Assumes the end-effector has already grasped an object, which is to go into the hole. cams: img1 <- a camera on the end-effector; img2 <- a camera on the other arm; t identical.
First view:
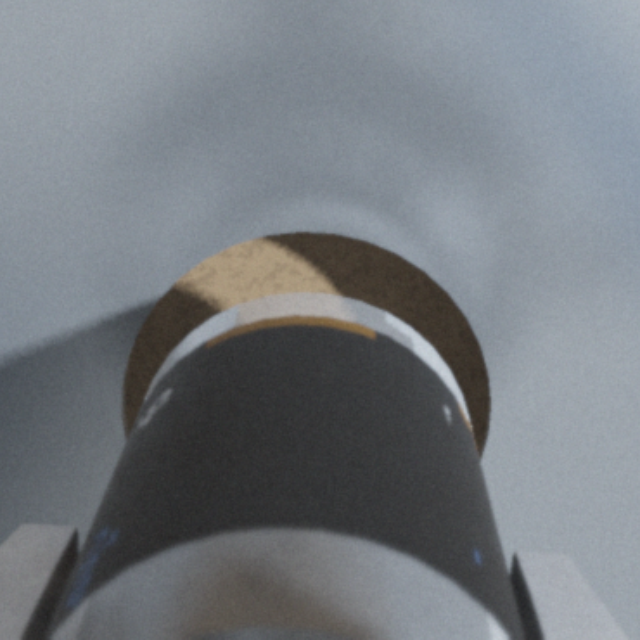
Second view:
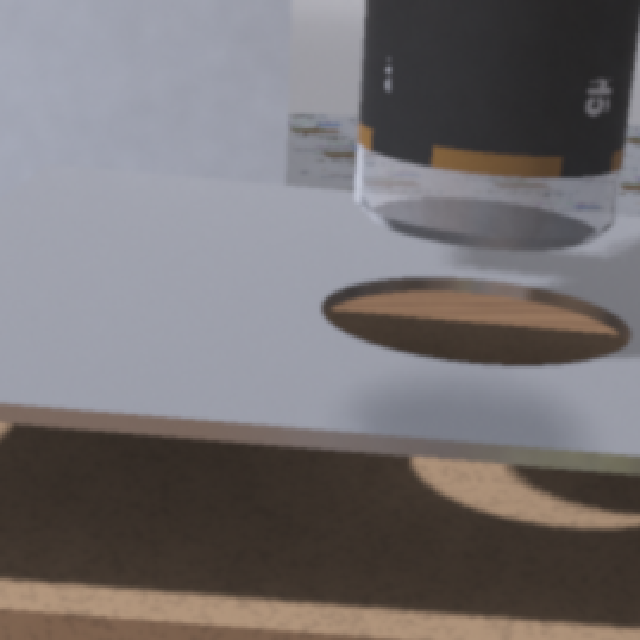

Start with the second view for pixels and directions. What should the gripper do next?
It's lined up and straight, so guide it straight in.
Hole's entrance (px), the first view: [307, 410]
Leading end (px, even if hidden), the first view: [305, 443]
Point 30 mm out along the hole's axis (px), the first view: [297, 544]
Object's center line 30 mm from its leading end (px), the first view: [293, 608]
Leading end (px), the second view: [484, 222]
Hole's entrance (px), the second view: [476, 317]
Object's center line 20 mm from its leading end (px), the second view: [498, 61]
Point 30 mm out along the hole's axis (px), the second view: [497, 85]
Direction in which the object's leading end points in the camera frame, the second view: [-0.09, 0.90, 0.42]
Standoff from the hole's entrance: 13 mm
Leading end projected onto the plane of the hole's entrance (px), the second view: [475, 321]
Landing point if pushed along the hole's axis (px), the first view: [309, 394]
